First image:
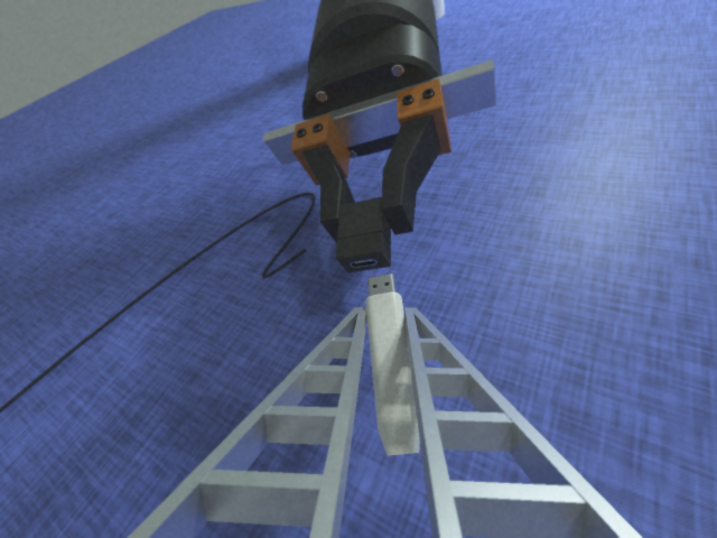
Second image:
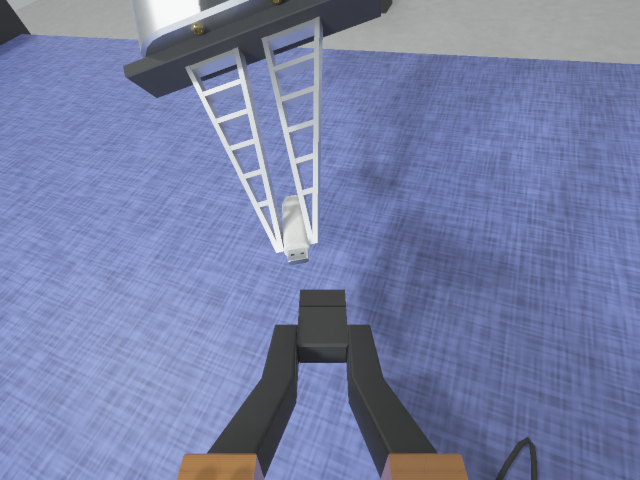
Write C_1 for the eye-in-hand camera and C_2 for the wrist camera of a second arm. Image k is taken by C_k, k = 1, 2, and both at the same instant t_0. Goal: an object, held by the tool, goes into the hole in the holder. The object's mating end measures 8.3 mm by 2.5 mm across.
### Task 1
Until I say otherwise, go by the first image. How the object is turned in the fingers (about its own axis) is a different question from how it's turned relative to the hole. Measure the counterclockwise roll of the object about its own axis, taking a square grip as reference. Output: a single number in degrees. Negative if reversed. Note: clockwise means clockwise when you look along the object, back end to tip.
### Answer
11

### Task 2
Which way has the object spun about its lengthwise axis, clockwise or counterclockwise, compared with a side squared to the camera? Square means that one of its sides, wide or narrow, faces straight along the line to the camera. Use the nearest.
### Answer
Counterclockwise

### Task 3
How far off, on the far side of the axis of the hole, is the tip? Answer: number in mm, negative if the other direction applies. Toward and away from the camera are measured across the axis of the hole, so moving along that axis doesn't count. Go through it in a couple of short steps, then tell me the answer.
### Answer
The first image: tip at [380, 276], hole at [363, 263]
The second image: tip at [298, 261], hole at [322, 298]
Let g be the gap along the axis, d the offset away from the first image's camera, and s the offset to the right in the first image
s ≈ 5.6 mm
In the first image it looks 3.8 mm out along the axis: 0.87 g + 0.5 d - 0.01 s = 3.8
In the second image it looks 13.7 mm out along the axis: 0.75 g - 0.62 d - 0.23 s = 13.7
Solving: g = 10.8 mm, d = -11.1 mm
Final answer: -11.1

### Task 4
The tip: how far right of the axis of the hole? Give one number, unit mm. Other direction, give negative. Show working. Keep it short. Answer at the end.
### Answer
Tip at [380, 276], hole at [363, 263]
Gap along the axis ≈ 10.9 mm
Pushed straight in, it lands at [381, 246]
Its miss has a component of 17.1 px right
Scale that way ≈ 3.03 px/mm
Offset = 17.1 / 3.03 = 5.6 mm
Final answer: 5.6

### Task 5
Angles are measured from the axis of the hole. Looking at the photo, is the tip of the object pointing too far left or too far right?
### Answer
It's pointing too far left.

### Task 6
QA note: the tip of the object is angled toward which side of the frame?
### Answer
Left
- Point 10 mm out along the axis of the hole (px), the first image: [362, 289]
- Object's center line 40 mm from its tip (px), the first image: [398, 420]
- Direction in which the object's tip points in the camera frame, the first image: [-0.08, -0.87, 0.48]
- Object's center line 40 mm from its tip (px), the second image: [293, 207]
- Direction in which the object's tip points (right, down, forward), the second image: [0.12, 0.60, -0.79]
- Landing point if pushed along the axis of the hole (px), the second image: [296, 282]

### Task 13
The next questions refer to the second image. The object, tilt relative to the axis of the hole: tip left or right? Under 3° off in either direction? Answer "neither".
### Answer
Right

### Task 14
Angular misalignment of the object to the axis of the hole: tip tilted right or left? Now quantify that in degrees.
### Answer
Right, 7°
